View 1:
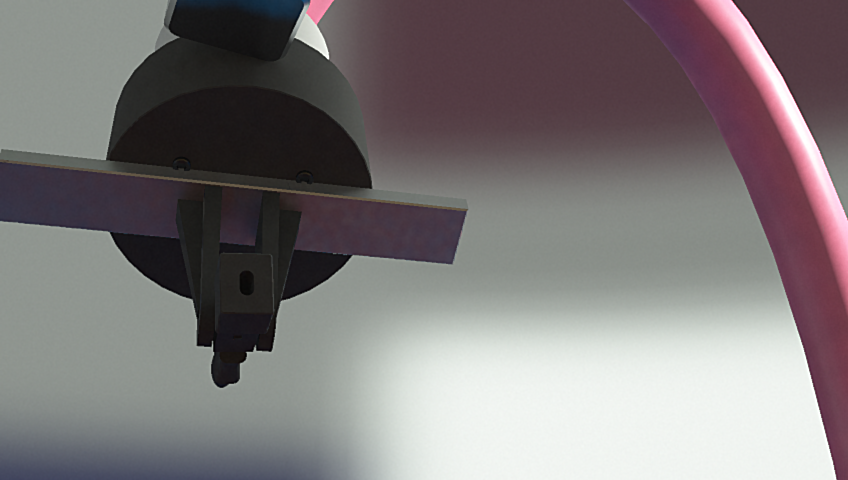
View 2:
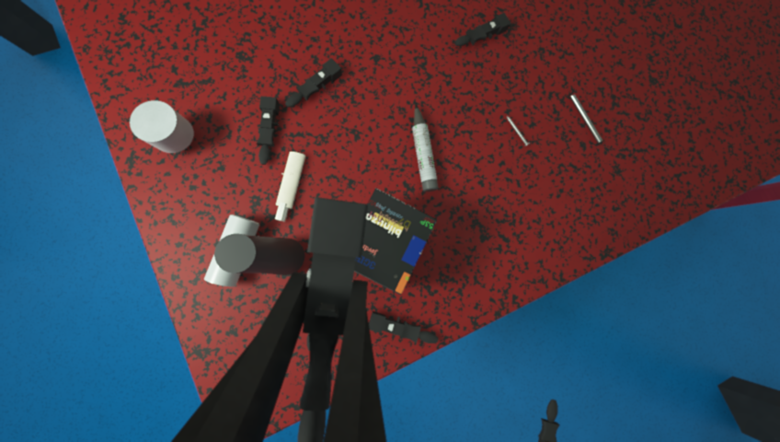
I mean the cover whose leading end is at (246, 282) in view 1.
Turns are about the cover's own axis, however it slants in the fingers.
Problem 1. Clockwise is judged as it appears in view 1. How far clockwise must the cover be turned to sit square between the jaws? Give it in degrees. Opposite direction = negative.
5
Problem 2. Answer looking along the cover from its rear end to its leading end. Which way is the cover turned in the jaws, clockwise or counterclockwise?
clockwise
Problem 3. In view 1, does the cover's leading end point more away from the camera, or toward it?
toward
